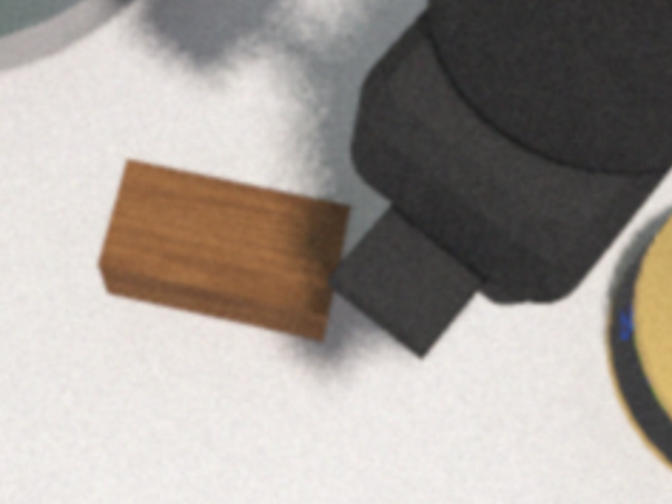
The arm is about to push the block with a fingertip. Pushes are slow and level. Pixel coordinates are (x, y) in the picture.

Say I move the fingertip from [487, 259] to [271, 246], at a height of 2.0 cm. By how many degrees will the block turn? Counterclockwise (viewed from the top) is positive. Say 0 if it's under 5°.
0
